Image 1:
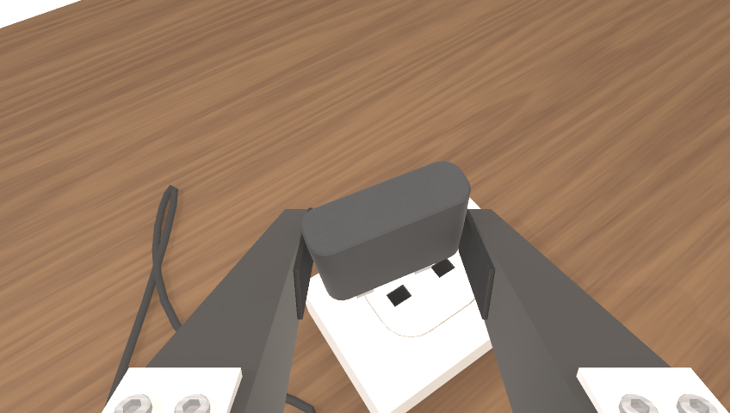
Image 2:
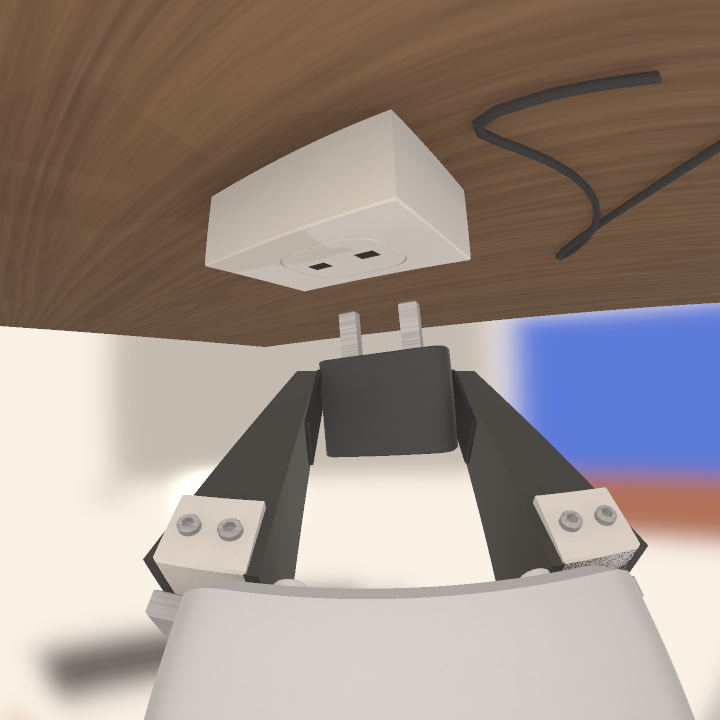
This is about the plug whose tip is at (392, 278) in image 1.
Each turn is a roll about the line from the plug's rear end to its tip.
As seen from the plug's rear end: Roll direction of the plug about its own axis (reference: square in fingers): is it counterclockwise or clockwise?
counterclockwise
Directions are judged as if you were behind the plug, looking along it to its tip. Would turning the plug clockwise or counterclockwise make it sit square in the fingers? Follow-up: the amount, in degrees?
clockwise, 22°
